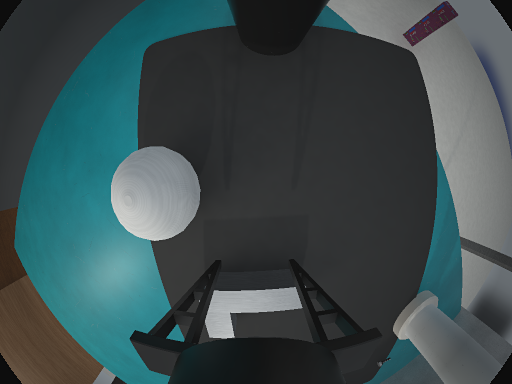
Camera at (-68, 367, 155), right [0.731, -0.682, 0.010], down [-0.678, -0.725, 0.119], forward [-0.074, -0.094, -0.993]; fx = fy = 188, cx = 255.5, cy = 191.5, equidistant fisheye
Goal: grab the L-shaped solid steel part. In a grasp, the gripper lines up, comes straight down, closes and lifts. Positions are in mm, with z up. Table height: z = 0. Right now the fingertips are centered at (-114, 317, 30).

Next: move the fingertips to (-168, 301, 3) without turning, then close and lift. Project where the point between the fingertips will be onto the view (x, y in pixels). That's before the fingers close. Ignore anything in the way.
(225, 291)

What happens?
A finger hits the L-shaped solid steel part on the way in.
